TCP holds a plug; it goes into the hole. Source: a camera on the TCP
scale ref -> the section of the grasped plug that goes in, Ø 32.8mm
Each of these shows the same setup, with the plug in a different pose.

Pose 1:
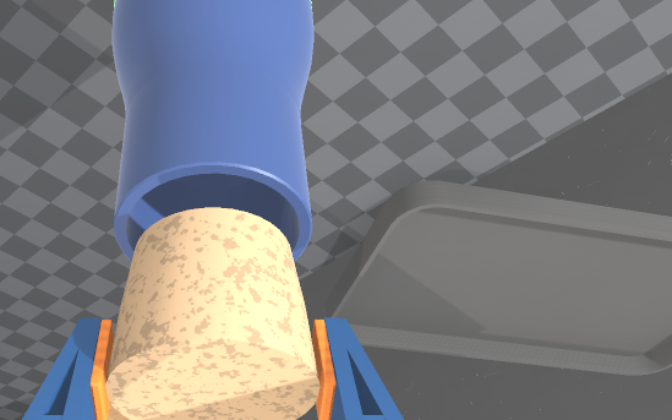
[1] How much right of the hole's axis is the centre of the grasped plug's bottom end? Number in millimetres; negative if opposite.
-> 0.0

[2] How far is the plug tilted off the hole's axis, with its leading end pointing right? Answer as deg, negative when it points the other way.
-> 0

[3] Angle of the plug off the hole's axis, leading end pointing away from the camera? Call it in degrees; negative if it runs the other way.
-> 0

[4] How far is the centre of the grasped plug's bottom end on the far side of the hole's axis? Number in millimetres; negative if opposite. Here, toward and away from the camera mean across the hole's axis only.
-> 0.0
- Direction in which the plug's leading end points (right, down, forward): [0.00, -0.78, 0.62]

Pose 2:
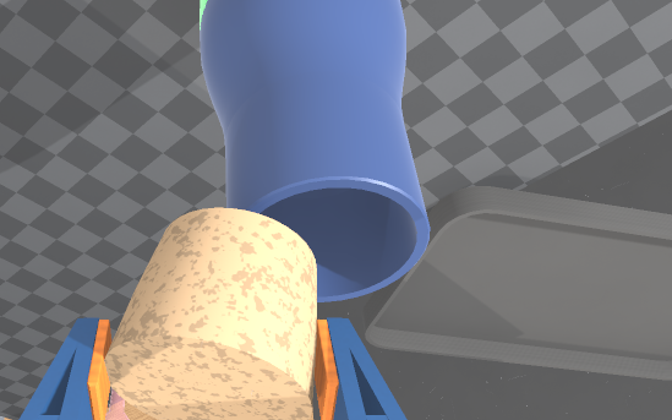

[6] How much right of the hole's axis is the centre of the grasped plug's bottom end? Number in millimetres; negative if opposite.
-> -16.9

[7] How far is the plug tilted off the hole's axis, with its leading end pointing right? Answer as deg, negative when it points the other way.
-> 12

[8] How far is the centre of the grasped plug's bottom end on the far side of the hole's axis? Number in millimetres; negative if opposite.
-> -2.5
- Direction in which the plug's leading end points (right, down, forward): [0.21, -0.78, 0.59]
